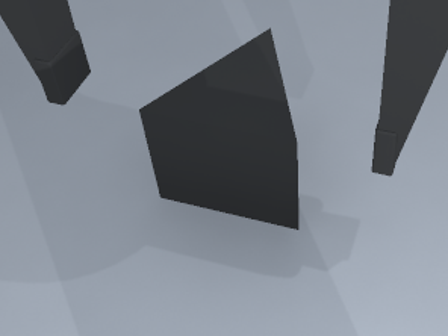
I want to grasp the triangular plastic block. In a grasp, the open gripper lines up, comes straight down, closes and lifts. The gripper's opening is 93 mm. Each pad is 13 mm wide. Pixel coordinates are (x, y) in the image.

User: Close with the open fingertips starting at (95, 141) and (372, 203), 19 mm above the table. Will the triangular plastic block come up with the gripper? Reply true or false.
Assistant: true
